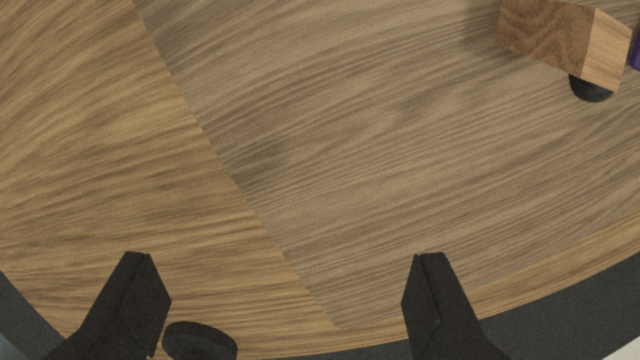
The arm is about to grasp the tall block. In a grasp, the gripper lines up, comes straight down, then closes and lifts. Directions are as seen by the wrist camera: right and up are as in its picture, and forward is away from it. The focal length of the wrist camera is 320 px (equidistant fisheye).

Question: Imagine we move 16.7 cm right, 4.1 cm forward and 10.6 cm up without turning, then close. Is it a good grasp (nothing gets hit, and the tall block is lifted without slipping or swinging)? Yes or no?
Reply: No

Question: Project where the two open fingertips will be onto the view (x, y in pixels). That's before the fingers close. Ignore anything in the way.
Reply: (547, 33) and (622, 57)
